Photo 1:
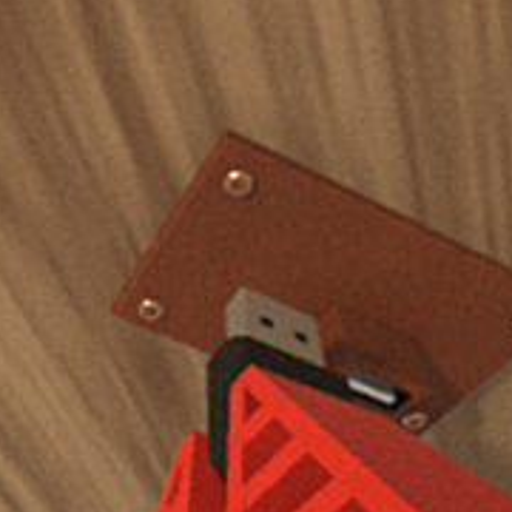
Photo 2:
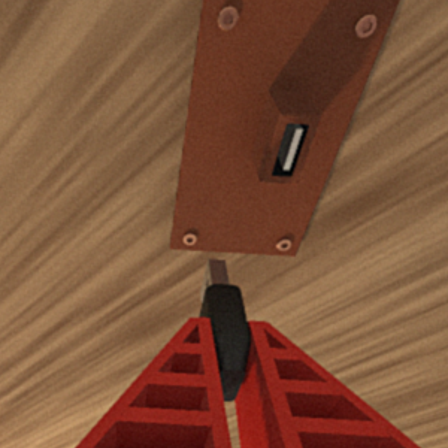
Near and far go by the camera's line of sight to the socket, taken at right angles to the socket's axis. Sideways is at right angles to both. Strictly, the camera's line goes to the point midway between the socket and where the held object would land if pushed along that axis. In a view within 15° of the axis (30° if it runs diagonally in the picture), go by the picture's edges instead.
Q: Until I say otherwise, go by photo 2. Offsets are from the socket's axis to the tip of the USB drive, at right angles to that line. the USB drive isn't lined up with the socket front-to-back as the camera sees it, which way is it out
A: back, away from the camera
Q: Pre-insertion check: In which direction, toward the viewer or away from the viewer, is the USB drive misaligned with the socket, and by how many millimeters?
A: Away from the viewer, 21.3 mm
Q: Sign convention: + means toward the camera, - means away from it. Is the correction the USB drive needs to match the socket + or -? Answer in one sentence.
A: The correction is +.
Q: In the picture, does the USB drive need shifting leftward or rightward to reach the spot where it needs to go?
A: It needs shifting rightward.
